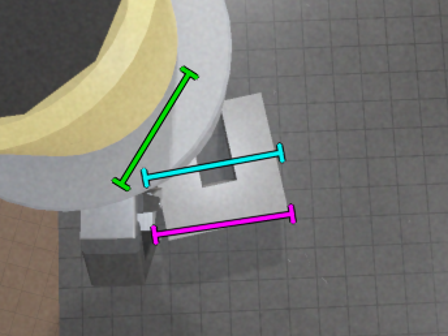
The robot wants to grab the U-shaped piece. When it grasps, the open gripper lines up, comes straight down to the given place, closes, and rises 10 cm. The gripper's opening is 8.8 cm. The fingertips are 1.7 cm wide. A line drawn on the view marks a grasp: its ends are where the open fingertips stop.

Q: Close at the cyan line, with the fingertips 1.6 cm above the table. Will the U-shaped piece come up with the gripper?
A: Yes.
